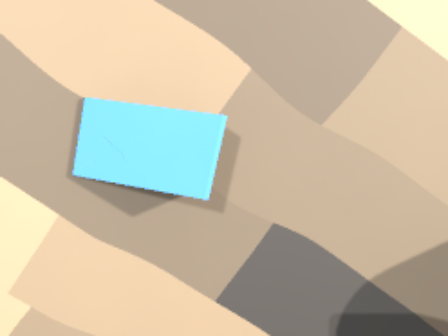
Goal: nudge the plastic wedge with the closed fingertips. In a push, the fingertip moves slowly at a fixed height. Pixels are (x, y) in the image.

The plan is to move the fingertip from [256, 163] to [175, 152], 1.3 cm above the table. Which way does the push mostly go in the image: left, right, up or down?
left

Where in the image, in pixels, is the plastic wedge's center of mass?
[160, 148]

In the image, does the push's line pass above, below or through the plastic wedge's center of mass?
Through it

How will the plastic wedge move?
It slides along with almost no turn.
